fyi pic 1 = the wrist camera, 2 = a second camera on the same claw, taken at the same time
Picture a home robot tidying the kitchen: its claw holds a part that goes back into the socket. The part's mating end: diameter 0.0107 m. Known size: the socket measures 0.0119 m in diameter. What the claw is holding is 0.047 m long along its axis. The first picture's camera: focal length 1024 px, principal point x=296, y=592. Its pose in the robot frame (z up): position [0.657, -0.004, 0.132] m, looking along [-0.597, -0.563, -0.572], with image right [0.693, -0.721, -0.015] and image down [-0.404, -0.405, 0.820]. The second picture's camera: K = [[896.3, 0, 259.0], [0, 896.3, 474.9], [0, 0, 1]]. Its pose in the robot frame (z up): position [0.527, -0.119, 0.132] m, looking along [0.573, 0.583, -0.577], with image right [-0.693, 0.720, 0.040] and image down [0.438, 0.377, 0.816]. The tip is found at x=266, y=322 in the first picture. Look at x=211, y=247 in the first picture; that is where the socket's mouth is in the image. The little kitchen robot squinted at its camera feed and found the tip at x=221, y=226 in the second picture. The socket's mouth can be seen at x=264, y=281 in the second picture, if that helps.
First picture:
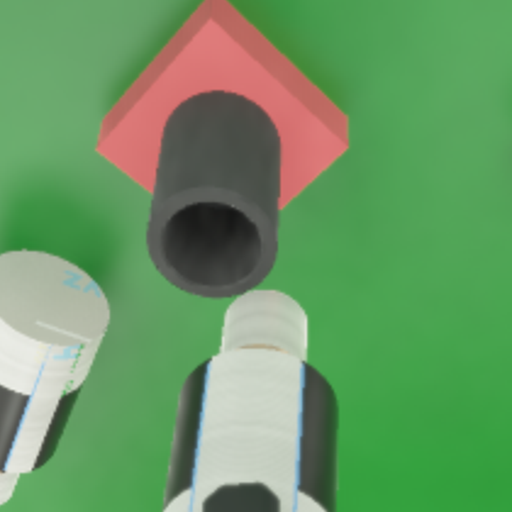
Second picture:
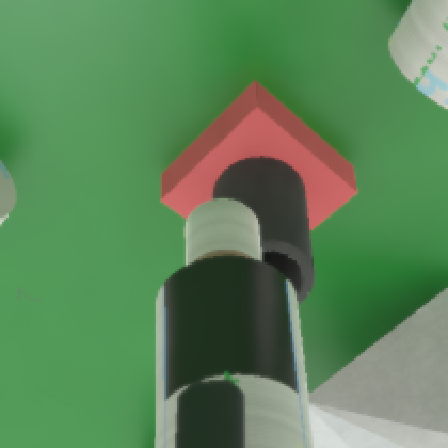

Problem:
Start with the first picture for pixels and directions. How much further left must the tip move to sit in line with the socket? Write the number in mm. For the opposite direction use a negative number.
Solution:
7
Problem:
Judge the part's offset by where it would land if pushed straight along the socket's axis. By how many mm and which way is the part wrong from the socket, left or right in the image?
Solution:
7 mm right
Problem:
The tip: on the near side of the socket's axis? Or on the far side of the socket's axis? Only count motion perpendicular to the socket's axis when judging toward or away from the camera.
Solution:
far side
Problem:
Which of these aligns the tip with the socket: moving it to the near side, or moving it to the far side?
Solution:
near side
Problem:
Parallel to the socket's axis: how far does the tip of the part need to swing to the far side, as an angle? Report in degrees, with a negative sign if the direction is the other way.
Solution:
-1
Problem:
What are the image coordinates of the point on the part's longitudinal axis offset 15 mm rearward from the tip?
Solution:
x=259, y=403
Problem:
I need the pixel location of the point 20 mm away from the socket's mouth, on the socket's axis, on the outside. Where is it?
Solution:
x=200, y=363
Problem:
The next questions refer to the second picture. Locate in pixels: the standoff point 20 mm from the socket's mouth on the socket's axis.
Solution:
x=270, y=378
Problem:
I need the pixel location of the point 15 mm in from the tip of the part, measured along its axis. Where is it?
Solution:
x=226, y=301
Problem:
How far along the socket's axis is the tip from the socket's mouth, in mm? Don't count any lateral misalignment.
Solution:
0 mm
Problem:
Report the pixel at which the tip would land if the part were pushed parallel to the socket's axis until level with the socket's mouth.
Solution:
x=221, y=225
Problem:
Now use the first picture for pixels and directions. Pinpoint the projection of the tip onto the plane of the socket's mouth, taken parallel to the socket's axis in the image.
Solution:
x=266, y=320
